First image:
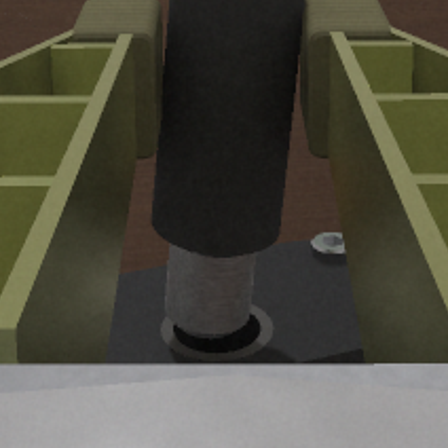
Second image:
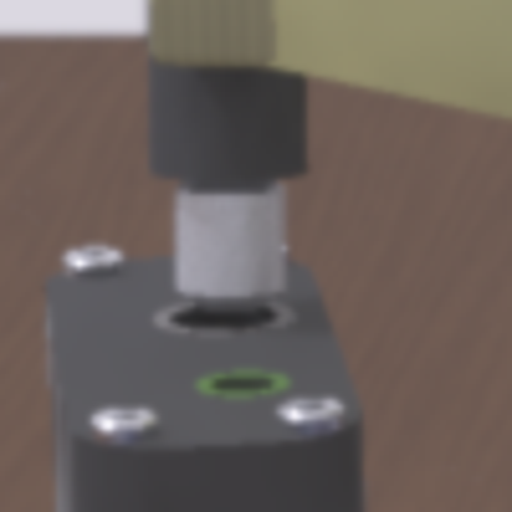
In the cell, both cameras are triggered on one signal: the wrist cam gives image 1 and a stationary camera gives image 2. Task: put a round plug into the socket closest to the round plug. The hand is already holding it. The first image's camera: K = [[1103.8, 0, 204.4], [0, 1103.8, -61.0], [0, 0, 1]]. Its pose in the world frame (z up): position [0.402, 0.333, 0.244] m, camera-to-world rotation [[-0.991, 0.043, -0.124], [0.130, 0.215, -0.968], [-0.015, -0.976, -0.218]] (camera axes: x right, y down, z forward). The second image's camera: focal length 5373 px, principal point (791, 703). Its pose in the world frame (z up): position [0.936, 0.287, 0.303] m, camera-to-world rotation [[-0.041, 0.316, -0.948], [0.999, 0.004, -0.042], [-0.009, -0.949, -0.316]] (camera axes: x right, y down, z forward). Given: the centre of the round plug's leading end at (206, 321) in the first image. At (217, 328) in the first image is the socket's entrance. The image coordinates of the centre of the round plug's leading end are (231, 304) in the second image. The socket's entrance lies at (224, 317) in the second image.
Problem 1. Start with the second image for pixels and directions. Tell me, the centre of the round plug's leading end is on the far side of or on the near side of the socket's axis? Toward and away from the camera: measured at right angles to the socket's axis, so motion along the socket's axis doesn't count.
near side
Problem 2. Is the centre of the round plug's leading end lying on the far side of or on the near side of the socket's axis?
near side
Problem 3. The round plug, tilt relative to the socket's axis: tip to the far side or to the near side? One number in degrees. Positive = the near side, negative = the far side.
6
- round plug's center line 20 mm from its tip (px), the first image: (219, 180)
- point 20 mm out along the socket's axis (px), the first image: (215, 188)
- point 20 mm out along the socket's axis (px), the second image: (215, 132)
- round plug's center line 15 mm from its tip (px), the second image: (229, 163)
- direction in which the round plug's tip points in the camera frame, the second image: [-0.01, 0.98, 0.22]
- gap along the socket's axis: 1.8 mm
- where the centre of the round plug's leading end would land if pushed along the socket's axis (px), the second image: (232, 321)
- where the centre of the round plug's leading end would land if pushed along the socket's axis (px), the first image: (206, 333)
